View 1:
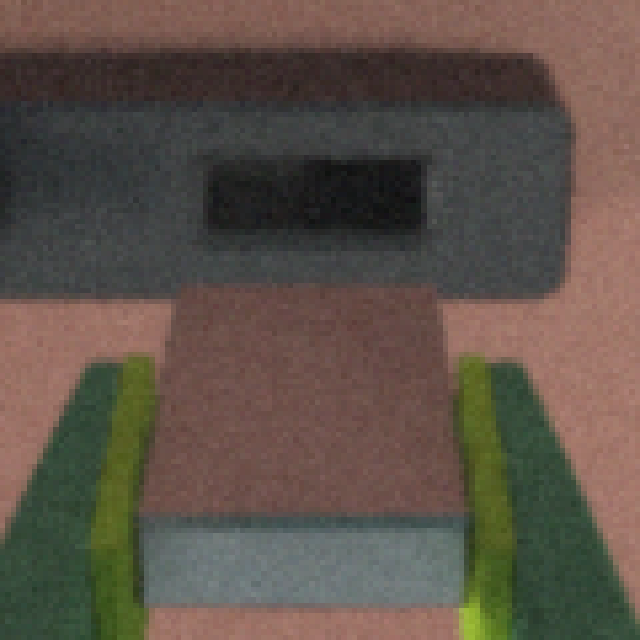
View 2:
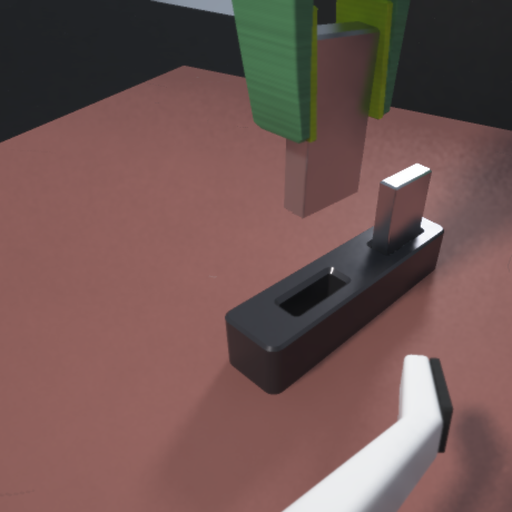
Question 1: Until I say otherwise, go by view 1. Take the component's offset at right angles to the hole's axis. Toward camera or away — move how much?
1.0 mm away from the camera.

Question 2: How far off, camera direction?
1.0 mm too close to the camera.

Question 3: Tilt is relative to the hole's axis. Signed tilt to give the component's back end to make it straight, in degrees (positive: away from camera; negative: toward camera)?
+2°
